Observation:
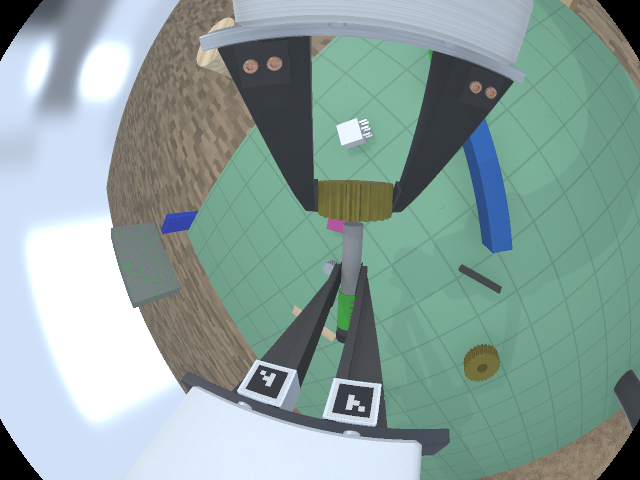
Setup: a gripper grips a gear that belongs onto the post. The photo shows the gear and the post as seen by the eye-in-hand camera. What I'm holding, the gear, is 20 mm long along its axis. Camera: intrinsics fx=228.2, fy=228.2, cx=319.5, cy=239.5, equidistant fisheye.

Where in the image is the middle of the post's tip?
(353, 224)
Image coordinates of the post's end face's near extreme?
(353, 226)
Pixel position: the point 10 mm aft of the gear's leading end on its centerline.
(355, 197)
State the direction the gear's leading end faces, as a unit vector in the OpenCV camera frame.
[0.00, 0.95, 0.31]
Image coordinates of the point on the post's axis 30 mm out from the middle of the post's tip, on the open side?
(354, 176)
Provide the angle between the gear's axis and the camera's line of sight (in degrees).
79
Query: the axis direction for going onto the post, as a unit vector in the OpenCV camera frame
[0.00, 0.95, 0.31]
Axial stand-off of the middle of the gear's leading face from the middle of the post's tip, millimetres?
7.0 mm
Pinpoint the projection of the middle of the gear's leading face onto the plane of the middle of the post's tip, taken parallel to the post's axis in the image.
(354, 224)
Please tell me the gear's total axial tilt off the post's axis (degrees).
0
